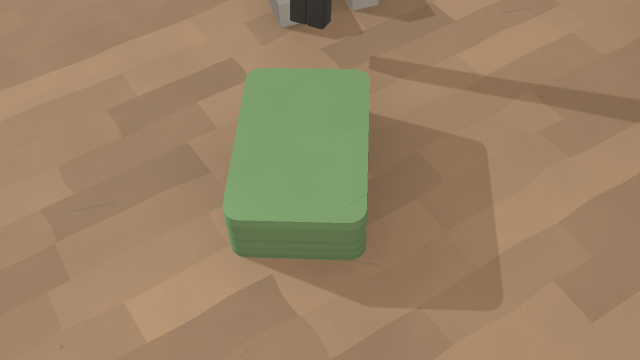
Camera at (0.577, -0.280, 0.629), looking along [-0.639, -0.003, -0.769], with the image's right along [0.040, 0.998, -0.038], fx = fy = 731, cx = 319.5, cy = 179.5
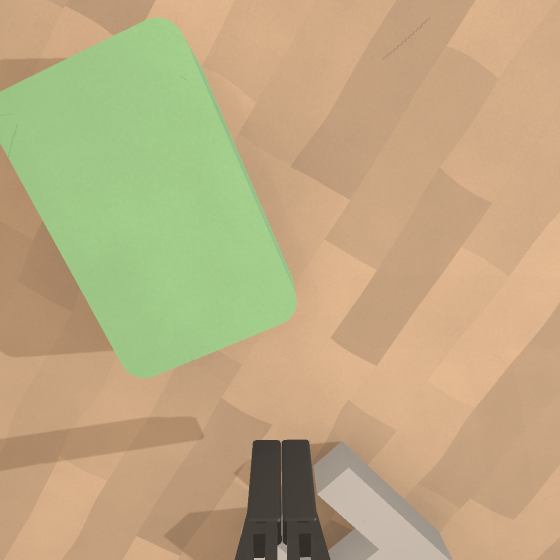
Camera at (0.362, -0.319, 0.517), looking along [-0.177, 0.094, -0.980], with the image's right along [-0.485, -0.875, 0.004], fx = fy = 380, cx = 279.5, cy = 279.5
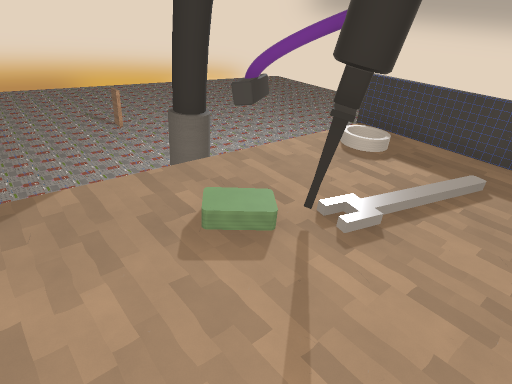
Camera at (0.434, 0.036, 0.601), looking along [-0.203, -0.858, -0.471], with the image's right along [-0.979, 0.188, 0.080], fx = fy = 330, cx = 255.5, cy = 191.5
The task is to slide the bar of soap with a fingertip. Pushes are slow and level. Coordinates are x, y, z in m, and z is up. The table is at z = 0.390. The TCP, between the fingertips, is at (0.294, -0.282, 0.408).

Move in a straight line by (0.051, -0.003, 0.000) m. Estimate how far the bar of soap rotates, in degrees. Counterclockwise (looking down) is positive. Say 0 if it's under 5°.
0

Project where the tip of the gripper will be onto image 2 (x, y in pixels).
(208, 312)
